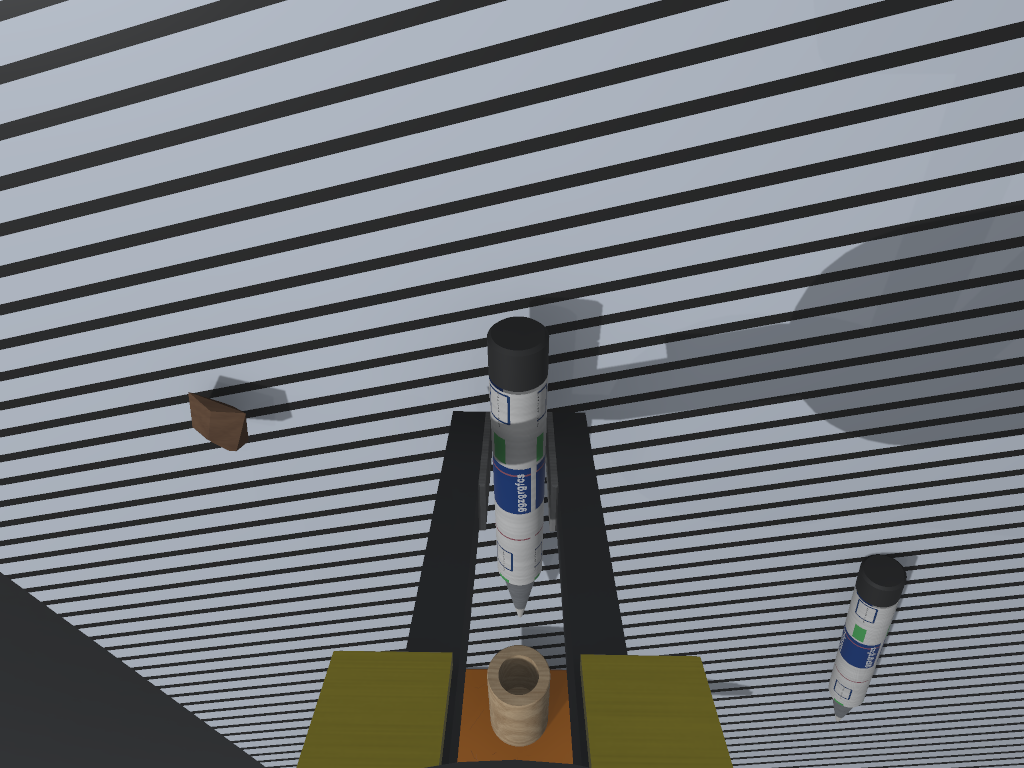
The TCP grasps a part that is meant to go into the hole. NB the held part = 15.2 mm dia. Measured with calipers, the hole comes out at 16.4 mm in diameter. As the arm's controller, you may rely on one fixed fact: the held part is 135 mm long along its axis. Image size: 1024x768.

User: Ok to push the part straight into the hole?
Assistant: Not yet. Move the part 0.8 mm left and 6.0 mm towards the camera. Then slide it straight in.
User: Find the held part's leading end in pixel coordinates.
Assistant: (520, 615)
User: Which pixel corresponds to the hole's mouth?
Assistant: (518, 674)
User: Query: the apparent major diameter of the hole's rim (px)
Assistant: 41 px
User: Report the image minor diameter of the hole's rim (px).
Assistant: 40 px
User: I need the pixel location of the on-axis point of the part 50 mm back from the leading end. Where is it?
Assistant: (519, 537)
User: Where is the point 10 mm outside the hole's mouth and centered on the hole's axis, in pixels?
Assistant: (518, 663)
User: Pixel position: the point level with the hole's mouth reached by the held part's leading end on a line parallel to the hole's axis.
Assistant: (520, 660)
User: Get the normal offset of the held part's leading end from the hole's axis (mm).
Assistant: 6.0 mm
